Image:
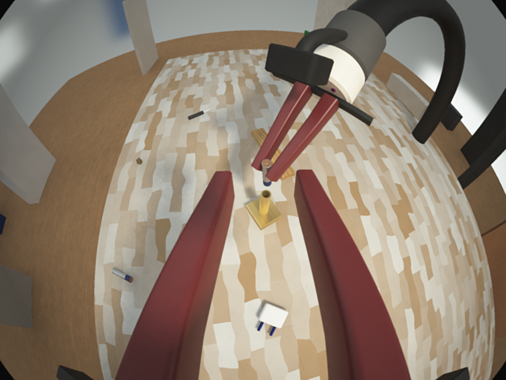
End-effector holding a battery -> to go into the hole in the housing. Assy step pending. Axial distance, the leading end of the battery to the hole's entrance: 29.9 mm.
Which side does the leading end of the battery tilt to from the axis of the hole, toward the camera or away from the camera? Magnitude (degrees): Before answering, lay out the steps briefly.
If it were straight, the battery would be seen about 33° from end-on
It's seen about 27° from end-on
Its top leans 33 - 27 = 6° toward the camera, so its leading end points away from the camera
Answer: away, 6 degrees

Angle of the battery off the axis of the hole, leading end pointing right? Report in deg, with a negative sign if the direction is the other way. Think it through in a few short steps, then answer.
Leading end at [267, 182]
30 mm back along its center line: [266, 170]
If it were straight, that would be at [269, 167]
The difference has a component of 2.2 px left
At about 0.93 px/mm, that's 2.2 / 0.93 = 2.4 mm
Its top leans asin(2.4 / 30) = 5° that way, so its leading end points right
Answer: 5
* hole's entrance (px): [265, 194]
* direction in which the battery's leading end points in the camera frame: [0.08, 0.42, 0.91]
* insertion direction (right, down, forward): [-0.02, 0.51, 0.86]
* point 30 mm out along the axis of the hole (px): [267, 182]
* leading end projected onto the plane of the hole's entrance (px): [265, 194]
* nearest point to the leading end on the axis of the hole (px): [267, 182]
